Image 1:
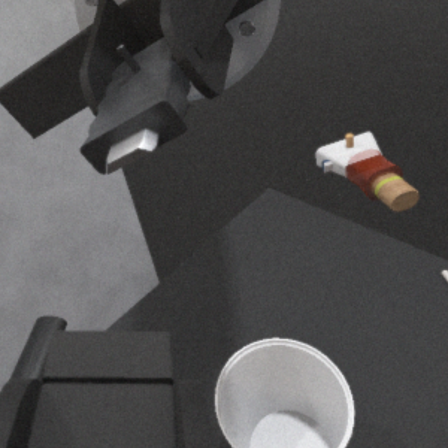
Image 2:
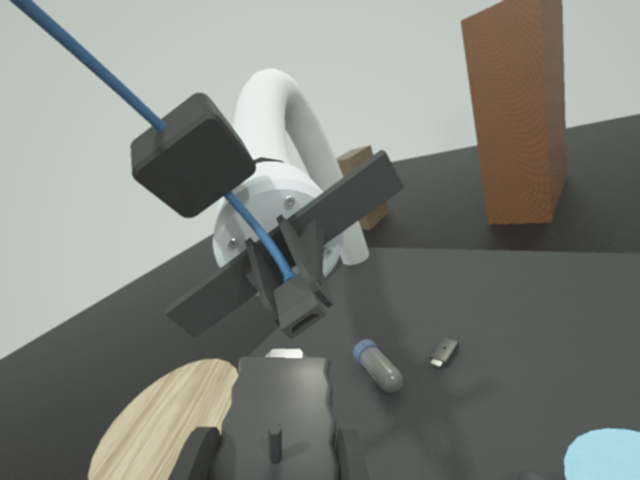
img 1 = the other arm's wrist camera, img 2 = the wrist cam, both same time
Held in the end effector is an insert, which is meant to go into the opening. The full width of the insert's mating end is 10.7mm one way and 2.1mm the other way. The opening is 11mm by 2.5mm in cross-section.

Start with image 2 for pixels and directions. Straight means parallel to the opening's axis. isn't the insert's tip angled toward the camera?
no
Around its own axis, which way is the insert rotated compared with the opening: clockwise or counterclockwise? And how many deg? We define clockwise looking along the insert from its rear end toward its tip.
Clockwise, 36°
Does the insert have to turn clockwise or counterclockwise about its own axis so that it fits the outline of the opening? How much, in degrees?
Counterclockwise, 36°
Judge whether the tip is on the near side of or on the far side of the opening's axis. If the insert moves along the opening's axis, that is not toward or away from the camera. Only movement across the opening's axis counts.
Near side
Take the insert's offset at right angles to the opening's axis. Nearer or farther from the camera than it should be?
nearer
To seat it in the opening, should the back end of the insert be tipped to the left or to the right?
right
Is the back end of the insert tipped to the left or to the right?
left
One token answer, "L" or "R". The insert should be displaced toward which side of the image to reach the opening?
R
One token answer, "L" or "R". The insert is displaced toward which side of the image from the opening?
L
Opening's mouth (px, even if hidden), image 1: [112, 347]
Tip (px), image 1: [126, 159]
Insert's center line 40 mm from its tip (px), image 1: [153, 59]
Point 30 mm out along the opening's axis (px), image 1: [123, 214]
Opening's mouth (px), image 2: [304, 322]
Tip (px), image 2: [286, 352]
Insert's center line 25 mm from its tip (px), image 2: [277, 456]
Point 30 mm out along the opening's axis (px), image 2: [327, 400]
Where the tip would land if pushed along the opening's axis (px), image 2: [275, 295]
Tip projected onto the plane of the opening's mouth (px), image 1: [117, 254]
